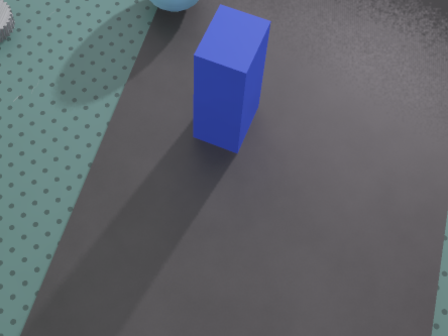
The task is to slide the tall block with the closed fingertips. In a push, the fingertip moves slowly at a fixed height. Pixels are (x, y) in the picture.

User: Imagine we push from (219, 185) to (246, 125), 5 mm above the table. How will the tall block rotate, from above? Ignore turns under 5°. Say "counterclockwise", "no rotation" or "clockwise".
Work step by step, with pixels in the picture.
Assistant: In the picture, it goes mostly up.
The center of mass is at (229, 83). Projected to the push's height, it's at (226, 117).
The push's line passes right of the center of mass.
Pushing up, right of the center of mass, turns it counterclockwise.
Answer: counterclockwise
